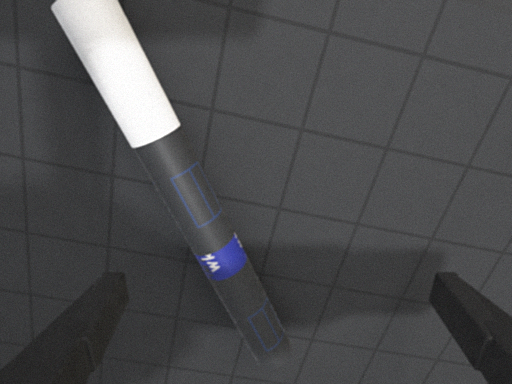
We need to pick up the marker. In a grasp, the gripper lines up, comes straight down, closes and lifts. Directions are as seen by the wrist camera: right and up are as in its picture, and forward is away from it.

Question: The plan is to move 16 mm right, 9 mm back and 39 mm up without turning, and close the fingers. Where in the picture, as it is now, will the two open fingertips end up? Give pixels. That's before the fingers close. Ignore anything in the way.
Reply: (165, 175) and (492, 176)

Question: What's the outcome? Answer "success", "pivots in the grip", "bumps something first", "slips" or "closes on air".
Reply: bumps something first
